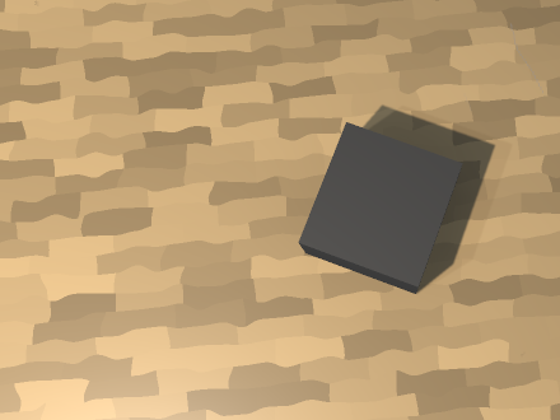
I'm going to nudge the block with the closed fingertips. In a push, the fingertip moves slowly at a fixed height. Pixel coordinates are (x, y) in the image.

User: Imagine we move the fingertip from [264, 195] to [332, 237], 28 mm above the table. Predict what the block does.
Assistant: It slides, and turns counterclockwise by about 25° (seen from above).
